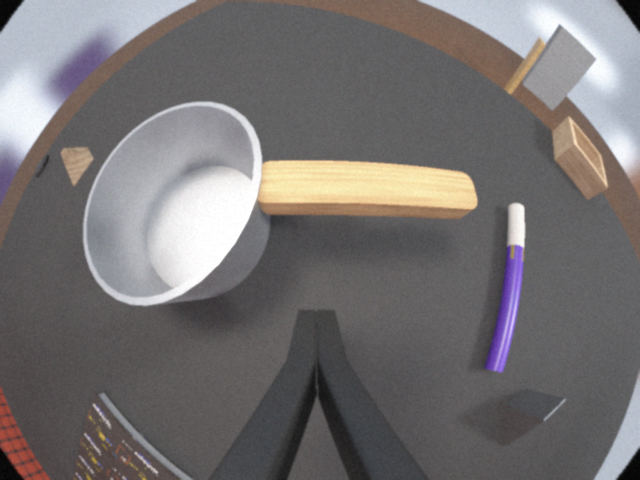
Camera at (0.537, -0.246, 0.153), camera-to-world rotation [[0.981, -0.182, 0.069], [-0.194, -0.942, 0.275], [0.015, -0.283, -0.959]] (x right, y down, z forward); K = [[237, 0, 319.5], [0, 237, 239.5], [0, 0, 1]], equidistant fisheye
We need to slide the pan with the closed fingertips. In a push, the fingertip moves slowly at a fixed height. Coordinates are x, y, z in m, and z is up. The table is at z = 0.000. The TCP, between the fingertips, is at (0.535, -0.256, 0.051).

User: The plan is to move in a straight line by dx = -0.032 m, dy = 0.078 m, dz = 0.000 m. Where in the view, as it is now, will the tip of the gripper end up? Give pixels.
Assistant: (226, 183)

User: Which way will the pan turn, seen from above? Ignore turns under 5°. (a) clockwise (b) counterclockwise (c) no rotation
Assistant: b

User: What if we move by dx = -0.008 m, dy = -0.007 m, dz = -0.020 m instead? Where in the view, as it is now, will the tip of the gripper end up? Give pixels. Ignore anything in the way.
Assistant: (303, 343)

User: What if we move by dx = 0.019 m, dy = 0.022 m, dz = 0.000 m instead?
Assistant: (350, 272)

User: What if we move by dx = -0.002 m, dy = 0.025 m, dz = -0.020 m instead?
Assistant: (302, 281)

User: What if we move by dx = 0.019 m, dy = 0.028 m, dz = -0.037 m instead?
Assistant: (339, 272)

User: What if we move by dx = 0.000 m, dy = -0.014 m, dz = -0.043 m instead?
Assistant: (321, 346)

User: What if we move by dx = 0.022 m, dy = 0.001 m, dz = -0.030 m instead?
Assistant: (354, 315)
